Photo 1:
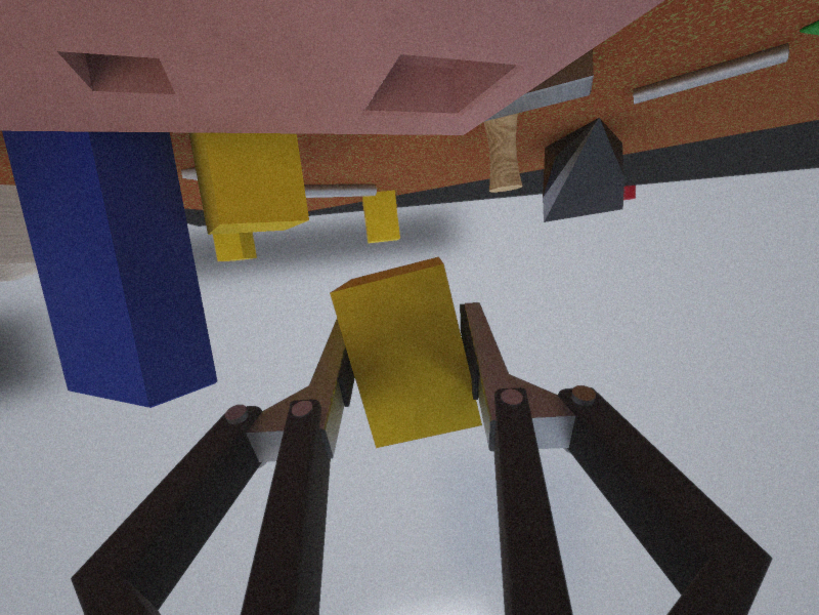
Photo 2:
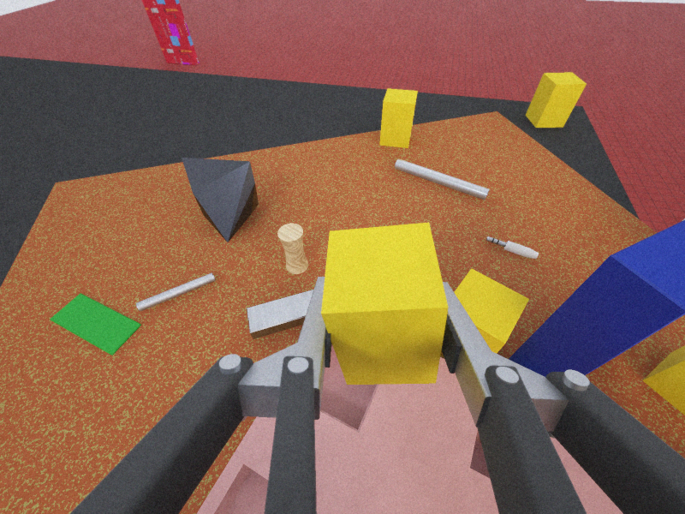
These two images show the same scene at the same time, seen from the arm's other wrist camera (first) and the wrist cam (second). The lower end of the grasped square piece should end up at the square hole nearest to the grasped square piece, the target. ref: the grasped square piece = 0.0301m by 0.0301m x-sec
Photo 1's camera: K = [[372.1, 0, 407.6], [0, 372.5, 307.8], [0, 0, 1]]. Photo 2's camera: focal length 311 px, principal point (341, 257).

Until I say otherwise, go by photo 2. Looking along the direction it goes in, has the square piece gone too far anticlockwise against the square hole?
Yes
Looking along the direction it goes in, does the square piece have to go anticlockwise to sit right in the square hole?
No
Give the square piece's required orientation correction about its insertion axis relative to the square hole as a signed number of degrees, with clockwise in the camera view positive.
24.6°
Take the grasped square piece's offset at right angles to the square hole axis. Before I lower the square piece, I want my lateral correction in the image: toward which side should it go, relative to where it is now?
The left.
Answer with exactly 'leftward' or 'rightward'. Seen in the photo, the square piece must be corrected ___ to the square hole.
leftward
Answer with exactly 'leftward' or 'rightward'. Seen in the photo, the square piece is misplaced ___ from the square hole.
rightward
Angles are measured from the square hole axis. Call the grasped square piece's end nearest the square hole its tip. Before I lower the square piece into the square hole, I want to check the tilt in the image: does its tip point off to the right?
Yes
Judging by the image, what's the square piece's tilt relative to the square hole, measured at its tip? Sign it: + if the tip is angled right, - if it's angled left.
8.0°
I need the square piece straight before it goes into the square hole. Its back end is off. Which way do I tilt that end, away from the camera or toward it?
Toward the camera.
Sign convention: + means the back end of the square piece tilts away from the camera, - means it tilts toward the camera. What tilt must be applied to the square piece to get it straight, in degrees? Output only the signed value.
-2.4
